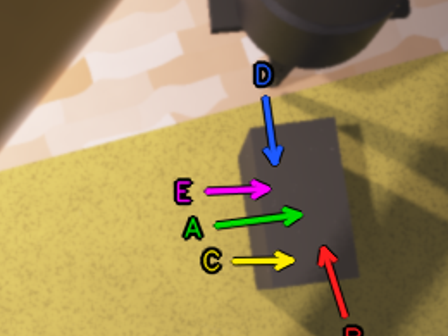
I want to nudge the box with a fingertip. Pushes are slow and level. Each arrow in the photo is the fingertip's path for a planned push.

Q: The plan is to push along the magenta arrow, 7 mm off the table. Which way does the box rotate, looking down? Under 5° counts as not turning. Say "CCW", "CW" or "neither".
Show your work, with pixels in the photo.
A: The push goes from (207, 191) to (267, 188).
In the photo, it goes mostly right.
The center of mass is at (292, 210). Projected to the push's height, it's at (284, 217).
The push's line passes above the center of mass.
Pushing right, above the center of mass, turns it clockwise.
Answer: CW
